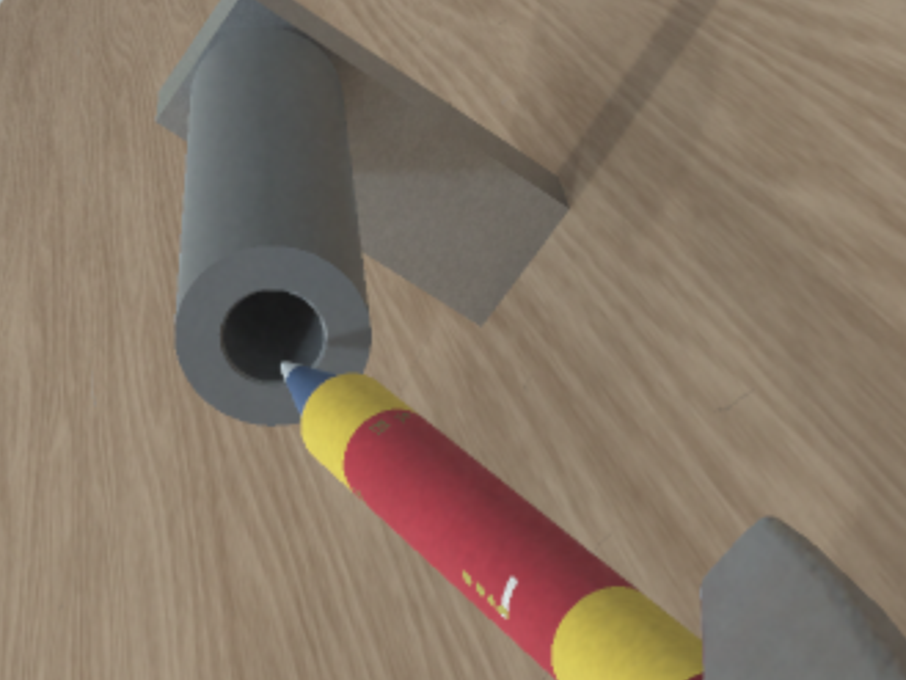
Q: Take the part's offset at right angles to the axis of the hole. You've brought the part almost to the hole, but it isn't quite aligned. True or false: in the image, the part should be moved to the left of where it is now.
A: True
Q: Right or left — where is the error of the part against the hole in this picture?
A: Right
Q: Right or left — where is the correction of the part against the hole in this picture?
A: Left
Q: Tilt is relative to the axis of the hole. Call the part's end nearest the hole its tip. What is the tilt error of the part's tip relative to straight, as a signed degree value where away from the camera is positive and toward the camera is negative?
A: +5.0°
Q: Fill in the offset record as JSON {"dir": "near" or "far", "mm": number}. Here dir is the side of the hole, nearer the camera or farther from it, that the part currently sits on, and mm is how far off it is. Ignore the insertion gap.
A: {"dir": "far", "mm": 0.6}
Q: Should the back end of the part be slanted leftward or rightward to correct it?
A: It should be slanted leftward.
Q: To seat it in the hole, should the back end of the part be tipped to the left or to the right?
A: left
